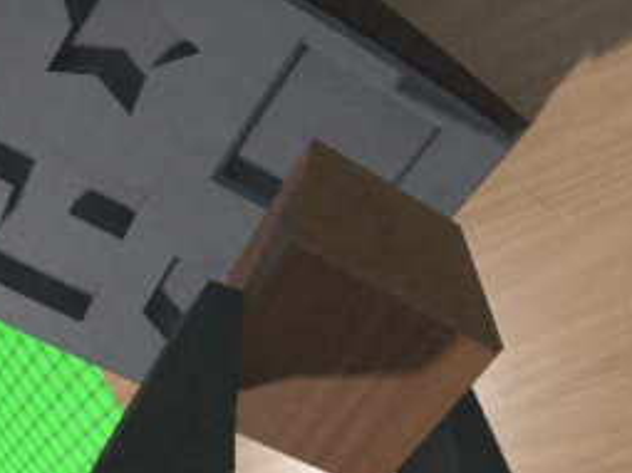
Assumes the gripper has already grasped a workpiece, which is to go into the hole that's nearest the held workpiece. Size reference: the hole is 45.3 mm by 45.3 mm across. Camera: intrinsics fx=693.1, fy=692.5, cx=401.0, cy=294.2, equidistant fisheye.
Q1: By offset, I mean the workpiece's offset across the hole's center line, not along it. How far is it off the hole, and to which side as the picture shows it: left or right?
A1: 2 mm to the right

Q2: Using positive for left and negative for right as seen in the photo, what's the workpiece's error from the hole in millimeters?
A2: -2 mm

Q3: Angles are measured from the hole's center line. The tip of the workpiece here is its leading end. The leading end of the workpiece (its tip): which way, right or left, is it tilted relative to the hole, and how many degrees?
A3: Right, 2°

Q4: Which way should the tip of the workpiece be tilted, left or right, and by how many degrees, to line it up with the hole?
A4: Left, 2 degrees

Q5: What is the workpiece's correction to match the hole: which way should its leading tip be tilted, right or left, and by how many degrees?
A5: Left, 2 degrees

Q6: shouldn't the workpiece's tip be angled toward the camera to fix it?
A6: yes

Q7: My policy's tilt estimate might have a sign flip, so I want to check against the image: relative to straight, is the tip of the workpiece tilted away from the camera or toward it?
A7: The tip is tilted away from the camera.

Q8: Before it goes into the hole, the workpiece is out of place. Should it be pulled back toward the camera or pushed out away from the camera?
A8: Pulled back

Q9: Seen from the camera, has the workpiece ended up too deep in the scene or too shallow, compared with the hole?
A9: Too deep

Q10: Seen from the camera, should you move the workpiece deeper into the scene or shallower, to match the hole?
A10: Shallower
